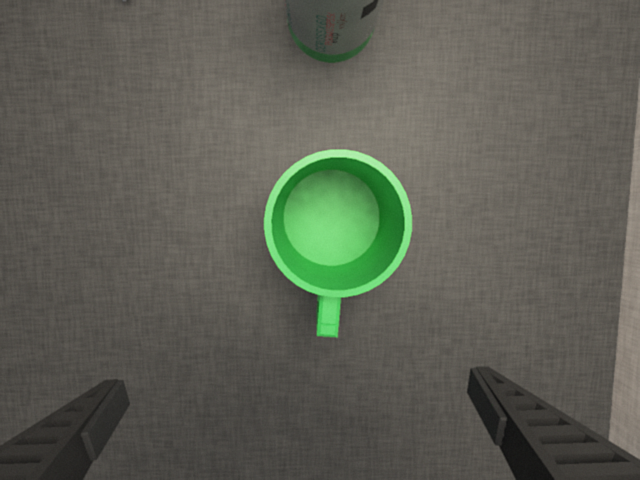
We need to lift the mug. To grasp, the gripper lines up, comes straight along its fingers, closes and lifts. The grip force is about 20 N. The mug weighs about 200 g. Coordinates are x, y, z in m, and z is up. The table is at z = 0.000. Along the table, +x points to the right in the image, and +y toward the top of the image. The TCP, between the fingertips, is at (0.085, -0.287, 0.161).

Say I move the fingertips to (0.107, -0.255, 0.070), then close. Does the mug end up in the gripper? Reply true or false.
true

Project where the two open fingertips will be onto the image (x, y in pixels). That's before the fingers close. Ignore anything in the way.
(248, 253) and (441, 247)

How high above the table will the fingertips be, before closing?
0.070 m
